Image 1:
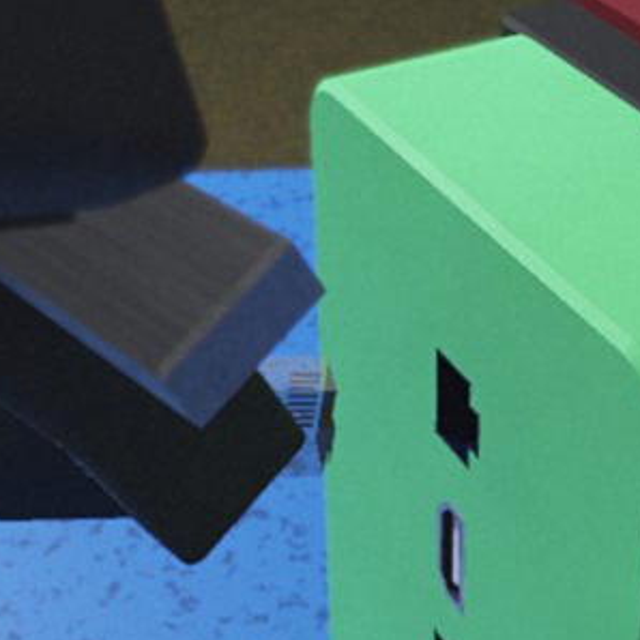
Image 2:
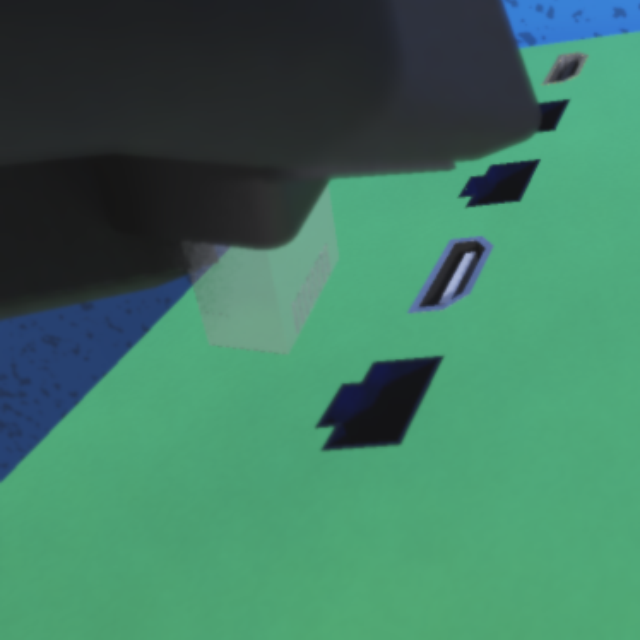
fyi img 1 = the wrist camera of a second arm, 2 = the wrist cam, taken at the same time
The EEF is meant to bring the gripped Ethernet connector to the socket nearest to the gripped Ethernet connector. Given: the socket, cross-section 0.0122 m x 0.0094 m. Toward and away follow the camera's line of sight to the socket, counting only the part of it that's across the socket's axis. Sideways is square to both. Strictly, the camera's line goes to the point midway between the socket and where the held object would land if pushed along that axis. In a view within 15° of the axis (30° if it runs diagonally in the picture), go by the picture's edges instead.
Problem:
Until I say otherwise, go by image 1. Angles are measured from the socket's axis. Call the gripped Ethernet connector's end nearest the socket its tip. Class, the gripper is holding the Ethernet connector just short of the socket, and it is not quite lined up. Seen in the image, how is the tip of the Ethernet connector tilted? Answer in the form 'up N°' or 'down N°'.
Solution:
down 19°
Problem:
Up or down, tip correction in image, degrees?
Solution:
Up 19°
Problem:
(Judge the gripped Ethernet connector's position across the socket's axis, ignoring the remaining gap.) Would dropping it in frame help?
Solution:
Yes
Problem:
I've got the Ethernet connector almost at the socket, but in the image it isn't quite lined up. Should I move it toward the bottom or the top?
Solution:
bottom
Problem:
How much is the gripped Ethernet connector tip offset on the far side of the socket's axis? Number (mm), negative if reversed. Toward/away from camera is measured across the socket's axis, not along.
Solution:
-6.0
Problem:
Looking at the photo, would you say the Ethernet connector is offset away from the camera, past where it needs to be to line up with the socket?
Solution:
No
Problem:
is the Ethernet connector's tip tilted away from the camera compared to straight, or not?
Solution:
no
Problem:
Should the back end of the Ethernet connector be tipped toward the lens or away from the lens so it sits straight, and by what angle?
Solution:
Toward the lens, 6°
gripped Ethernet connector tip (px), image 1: (325, 416)
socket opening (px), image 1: (452, 408)
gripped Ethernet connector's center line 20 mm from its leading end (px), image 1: (144, 417)
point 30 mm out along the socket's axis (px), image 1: (220, 493)
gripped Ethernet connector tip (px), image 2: (278, 301)
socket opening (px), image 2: (386, 400)
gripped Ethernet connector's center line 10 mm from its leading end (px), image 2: (260, 215)
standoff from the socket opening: 17.6 mm
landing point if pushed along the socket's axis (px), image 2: (342, 452)
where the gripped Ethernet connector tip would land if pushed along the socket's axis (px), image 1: (460, 369)
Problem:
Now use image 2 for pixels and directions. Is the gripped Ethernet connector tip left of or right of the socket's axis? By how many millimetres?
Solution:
5.4 mm left
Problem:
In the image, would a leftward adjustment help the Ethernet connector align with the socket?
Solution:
No
